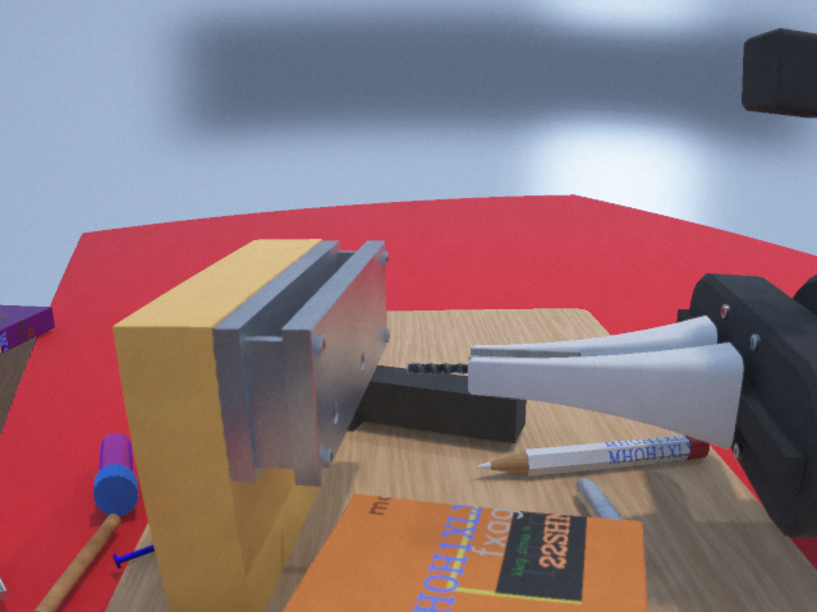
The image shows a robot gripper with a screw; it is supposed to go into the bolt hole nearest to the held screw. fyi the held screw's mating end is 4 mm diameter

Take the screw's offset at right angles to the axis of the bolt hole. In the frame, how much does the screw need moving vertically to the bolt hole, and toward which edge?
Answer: 1.8 mm, toward the top edge
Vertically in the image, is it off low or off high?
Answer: Low
